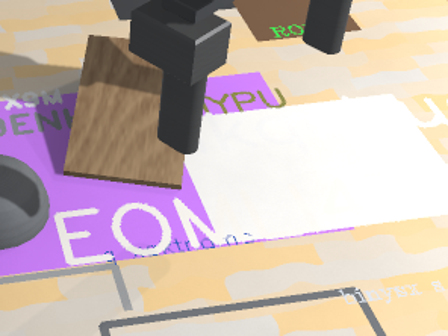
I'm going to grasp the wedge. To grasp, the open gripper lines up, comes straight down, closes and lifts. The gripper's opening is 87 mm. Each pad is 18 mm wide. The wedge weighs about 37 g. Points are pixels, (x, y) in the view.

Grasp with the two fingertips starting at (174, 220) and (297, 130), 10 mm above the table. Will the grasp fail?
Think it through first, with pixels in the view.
Way in: clear.
Between the pads: nothing. They close 22 mm to the side of it.
Answer: Yes.
